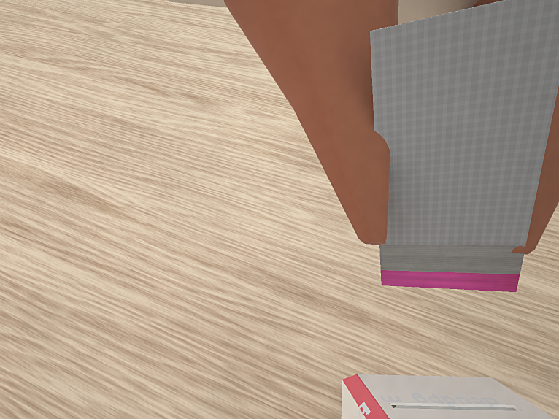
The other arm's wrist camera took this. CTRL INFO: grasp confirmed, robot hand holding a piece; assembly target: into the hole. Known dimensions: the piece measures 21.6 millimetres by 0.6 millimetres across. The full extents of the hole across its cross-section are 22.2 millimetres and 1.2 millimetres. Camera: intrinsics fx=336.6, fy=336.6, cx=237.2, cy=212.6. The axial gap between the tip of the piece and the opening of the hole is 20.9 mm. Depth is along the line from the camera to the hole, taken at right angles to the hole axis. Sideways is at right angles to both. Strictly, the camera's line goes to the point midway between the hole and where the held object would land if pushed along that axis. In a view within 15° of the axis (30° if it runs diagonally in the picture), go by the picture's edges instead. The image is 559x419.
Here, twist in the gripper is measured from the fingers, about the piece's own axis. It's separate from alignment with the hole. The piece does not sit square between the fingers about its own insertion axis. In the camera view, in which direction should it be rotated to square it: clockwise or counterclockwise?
Counterclockwise

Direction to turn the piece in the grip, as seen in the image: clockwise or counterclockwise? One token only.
counterclockwise

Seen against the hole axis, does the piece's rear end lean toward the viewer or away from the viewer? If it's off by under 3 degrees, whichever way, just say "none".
Toward

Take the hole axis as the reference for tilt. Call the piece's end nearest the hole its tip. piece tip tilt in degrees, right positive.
-2

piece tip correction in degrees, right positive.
2

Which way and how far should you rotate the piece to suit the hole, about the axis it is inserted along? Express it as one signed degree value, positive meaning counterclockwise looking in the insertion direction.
+22°

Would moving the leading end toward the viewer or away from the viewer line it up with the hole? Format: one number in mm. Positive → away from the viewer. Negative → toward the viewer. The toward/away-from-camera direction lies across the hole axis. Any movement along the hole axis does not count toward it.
-2

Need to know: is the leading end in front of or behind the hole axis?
Behind

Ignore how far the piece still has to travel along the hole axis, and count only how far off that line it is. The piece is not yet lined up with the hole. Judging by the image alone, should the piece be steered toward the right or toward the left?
Toward the right

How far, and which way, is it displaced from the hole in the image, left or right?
2 mm left
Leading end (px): (443, 287)
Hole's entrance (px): (454, 406)
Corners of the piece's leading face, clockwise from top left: (382, 283), (512, 289), (514, 292), (383, 285)
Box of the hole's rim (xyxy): [391, 403, 519, 409]
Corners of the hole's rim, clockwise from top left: (391, 403), (513, 406), (519, 409), (394, 407)
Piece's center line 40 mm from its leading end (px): (460, 60)
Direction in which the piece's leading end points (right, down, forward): [0.23, 0.85, 0.47]
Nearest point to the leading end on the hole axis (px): (456, 290)
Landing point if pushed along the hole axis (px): (441, 398)
